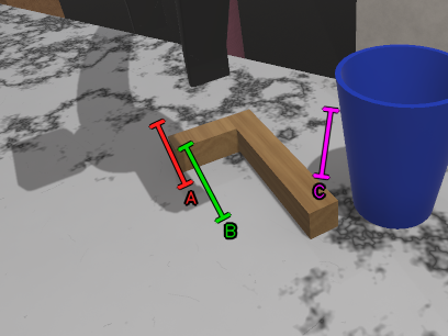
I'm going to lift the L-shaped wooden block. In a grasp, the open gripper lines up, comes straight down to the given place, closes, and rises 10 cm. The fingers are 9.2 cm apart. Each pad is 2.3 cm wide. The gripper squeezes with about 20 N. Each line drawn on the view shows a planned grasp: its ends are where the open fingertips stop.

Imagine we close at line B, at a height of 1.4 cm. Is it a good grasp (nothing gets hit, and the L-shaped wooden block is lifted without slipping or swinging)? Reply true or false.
false
